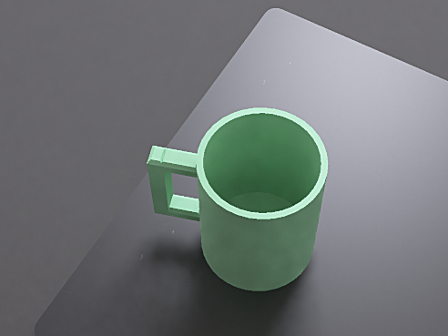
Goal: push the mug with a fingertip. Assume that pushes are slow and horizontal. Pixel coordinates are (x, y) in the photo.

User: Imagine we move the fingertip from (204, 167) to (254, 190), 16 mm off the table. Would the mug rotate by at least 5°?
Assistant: Yes.
